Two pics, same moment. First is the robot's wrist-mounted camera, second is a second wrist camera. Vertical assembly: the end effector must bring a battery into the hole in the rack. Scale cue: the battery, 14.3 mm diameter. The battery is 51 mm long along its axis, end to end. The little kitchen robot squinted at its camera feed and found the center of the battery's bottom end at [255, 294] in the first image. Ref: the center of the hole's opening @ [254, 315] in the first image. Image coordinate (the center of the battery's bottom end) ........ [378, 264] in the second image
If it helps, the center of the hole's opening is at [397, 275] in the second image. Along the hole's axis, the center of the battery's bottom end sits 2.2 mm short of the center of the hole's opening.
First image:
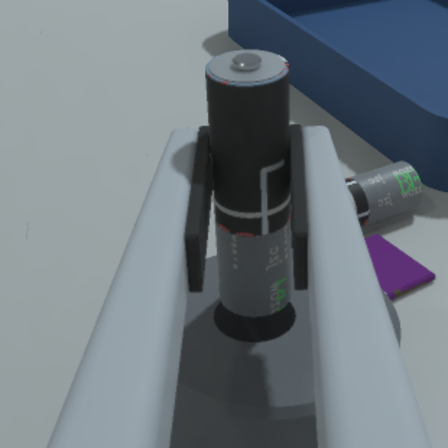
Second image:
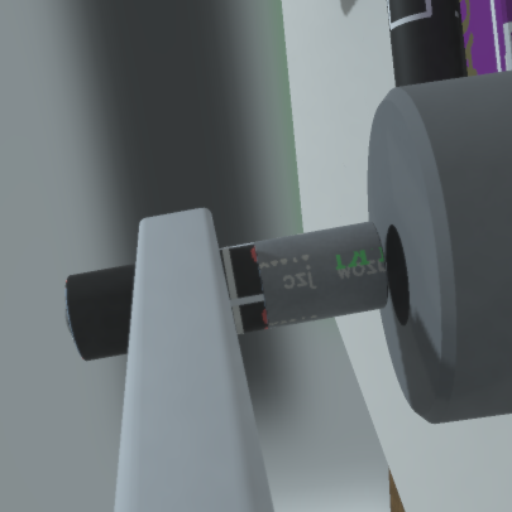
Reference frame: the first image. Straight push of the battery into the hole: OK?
Not yet. Move the battery 3.6 mm toward the camera. Then push it straight in.
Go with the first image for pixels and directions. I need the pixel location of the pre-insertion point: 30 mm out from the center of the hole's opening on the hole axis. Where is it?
[254, 184]
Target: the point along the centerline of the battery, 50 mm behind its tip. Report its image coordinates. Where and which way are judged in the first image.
[247, 65]
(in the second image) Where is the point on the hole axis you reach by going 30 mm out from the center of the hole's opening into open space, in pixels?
[210, 302]
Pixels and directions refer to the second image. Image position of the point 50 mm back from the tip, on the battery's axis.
[76, 318]
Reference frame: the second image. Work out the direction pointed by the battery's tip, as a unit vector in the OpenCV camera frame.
[0.98, -0.17, -0.02]
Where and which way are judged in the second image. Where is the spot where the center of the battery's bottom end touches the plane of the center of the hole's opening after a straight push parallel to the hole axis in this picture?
[392, 262]
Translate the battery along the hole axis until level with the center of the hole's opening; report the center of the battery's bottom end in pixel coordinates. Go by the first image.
[255, 303]
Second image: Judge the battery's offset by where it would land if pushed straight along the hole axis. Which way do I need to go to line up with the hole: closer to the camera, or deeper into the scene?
Closer to the camera.
